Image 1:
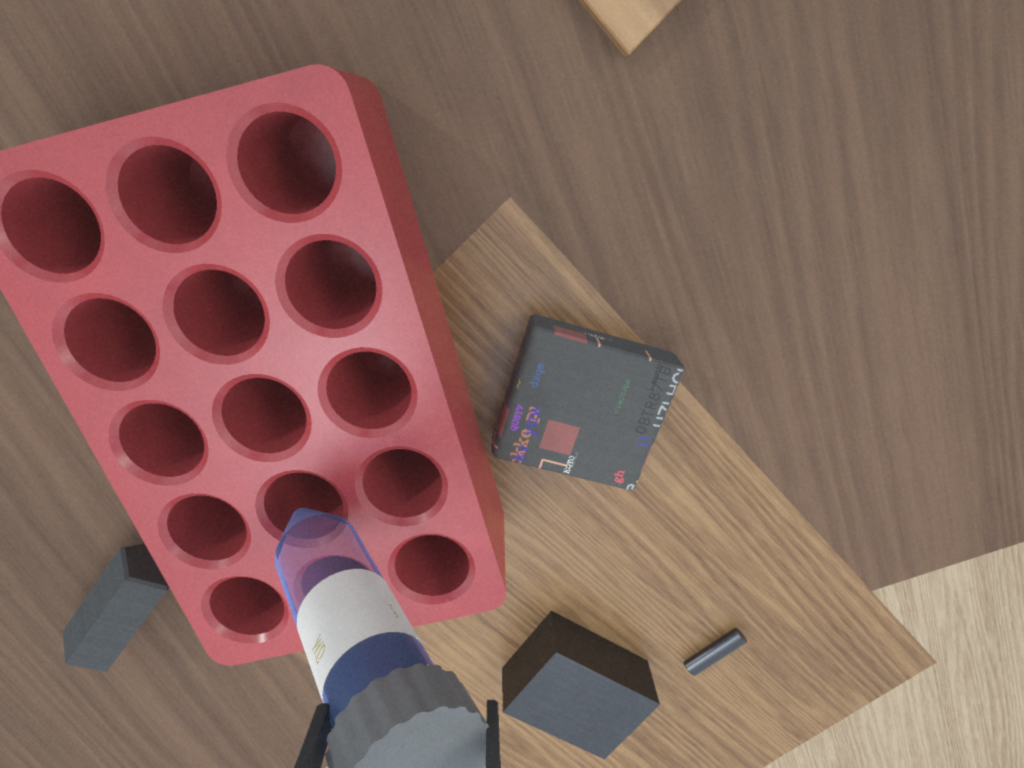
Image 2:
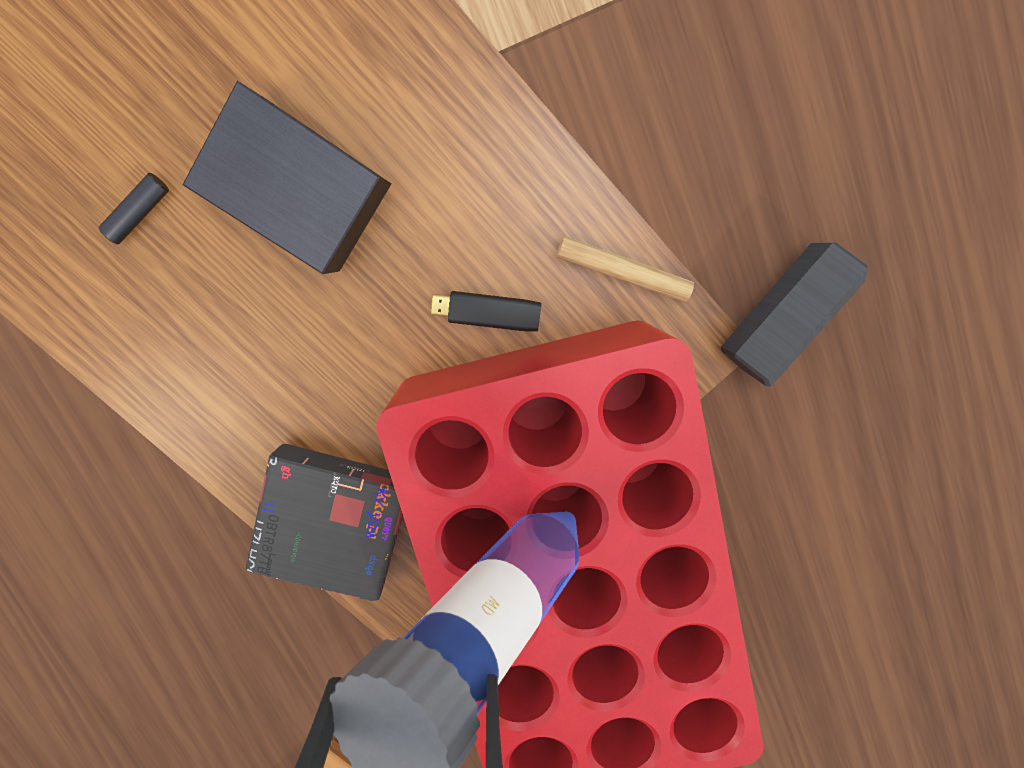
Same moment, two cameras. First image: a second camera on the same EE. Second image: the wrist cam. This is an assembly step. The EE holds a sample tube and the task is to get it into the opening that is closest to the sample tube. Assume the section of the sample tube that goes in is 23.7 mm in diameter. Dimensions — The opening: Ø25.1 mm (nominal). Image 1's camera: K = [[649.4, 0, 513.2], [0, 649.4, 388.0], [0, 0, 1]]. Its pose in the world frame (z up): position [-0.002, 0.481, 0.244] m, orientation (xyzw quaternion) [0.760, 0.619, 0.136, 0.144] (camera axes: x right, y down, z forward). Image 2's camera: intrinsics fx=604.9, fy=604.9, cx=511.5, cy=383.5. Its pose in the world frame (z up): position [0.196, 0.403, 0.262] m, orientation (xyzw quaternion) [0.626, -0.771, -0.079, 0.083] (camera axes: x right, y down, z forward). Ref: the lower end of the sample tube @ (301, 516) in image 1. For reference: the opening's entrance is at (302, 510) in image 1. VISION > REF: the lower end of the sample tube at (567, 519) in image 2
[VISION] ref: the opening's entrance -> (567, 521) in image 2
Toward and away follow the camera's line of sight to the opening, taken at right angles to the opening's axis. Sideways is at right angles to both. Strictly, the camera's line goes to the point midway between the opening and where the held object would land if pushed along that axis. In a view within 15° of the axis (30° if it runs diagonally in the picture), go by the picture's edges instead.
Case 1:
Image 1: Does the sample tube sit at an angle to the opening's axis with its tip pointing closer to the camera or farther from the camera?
Farther

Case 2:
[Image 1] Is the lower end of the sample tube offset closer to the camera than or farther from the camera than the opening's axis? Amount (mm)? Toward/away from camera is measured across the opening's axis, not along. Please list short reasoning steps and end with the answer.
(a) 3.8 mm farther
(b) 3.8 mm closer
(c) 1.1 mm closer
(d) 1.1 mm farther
Image 1: tip at (301, 516), opening at (302, 510)
Image 2: tip at (567, 519), opening at (567, 521)
Let g be the gap along the axis, d the offset away from image 1's camera, and s the offset to the right in image 1
s ≈ 0.7 mm
In image 1 it looks 1.8 mm out along the axis: 0.6 g + 0.8 d = 1.8
In image 2 it looks -0.5 mm out along the axis: 0.45 g - 0.66 d - 0.61 s = -0.5
Solving: g = 1.5 mm, d = 1.1 mm
Final answer: d

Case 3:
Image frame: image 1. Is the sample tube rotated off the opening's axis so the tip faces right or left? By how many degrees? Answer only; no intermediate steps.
Left, 23 degrees
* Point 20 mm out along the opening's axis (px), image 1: (283, 548)
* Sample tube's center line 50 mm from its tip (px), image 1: (344, 609)
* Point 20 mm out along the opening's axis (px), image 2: (574, 549)
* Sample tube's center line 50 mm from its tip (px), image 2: (503, 598)
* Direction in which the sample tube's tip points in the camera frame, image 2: [0.43, -0.24, 0.87]
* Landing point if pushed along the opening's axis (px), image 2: (567, 517)
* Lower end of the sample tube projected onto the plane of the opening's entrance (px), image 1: (302, 513)

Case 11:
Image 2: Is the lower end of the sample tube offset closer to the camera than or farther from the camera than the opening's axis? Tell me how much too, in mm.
Closer, 1.3 mm

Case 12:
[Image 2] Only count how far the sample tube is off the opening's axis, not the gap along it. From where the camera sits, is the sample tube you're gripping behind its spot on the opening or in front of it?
In front
